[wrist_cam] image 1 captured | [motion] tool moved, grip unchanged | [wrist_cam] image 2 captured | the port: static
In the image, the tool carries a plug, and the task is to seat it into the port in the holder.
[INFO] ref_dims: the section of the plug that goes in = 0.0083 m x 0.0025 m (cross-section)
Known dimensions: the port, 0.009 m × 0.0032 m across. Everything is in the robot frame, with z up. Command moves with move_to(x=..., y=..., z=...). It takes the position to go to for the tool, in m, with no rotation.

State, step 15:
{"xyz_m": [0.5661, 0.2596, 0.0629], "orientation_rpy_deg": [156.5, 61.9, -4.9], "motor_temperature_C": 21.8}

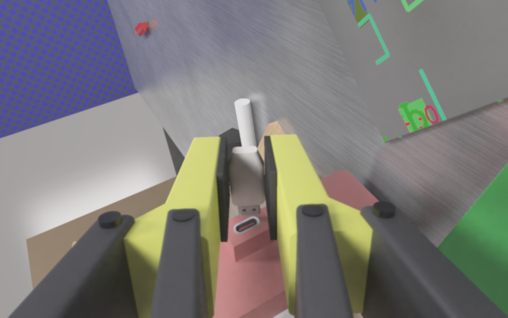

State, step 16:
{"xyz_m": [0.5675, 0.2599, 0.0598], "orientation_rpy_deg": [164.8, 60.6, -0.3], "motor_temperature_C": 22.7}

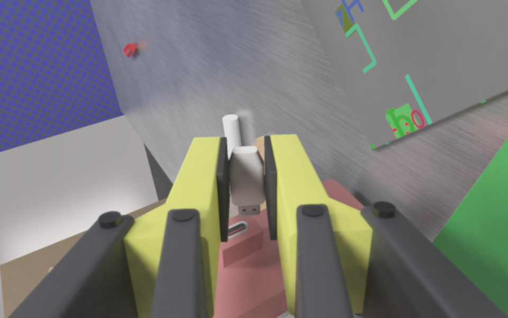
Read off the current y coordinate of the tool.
0.2599
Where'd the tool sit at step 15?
[0.5661, 0.2596, 0.0629]
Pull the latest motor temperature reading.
22.7 C
